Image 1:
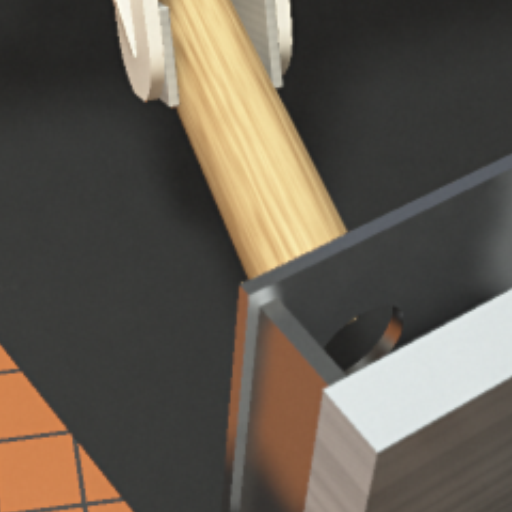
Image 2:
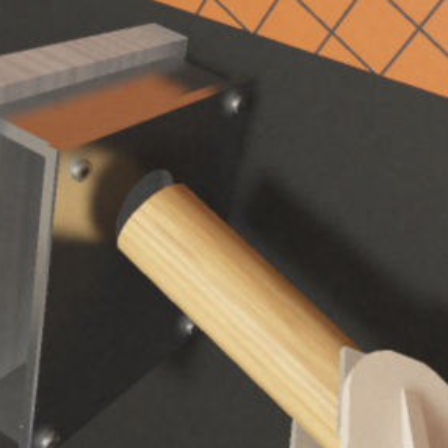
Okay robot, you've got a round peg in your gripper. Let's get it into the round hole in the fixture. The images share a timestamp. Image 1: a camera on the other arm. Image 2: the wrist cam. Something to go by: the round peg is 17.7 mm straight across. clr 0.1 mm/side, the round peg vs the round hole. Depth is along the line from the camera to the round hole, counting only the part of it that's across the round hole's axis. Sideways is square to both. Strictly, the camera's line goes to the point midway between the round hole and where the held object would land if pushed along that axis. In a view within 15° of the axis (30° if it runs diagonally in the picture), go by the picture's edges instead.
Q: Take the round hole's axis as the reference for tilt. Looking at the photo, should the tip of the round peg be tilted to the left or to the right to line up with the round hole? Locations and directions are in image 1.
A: To the right.
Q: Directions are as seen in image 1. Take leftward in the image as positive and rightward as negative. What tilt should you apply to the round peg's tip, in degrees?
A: -15.4°
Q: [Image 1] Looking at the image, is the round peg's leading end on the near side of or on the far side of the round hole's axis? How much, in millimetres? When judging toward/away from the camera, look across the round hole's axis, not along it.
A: near side, 4 mm
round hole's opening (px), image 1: (347, 337)
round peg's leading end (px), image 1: (321, 305)
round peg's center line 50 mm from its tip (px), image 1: (220, 87)
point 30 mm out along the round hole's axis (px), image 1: (237, 217)
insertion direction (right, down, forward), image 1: [0.51, 0.56, -0.65]
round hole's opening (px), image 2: (145, 208)
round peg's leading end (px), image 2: (153, 217)
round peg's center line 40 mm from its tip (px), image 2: (296, 353)
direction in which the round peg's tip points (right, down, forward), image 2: [-0.75, -0.63, 0.21]
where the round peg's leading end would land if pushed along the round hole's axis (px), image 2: (134, 207)
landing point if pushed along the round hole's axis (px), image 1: (340, 326)
